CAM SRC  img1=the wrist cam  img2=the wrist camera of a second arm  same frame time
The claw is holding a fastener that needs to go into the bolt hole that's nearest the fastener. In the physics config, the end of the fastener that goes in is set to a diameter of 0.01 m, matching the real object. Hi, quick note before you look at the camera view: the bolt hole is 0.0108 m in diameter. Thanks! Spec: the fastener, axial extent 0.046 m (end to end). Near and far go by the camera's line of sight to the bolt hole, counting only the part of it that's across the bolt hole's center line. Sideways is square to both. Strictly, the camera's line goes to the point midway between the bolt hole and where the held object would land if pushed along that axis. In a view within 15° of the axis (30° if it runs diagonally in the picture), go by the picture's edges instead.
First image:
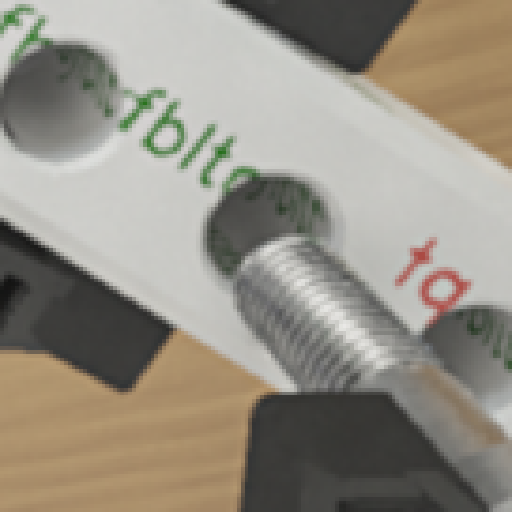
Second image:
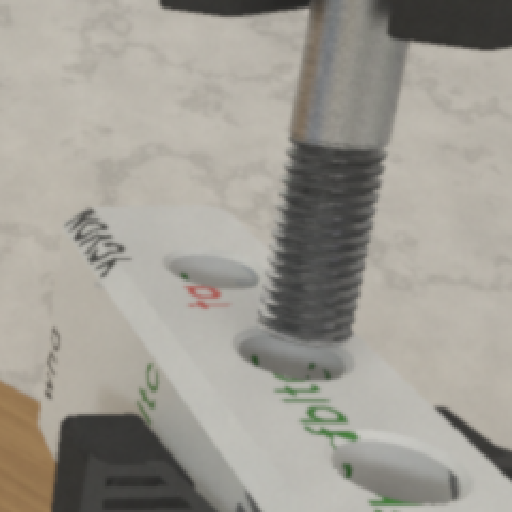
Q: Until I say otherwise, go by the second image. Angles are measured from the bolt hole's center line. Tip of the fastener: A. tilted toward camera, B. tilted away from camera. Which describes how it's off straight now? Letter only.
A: A
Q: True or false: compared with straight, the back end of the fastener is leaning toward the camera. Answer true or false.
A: false
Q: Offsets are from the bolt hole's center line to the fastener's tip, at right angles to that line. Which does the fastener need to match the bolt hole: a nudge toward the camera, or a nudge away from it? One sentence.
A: It needs a nudge toward the camera.
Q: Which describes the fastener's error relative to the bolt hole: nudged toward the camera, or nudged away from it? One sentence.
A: It's nudged away from the camera.
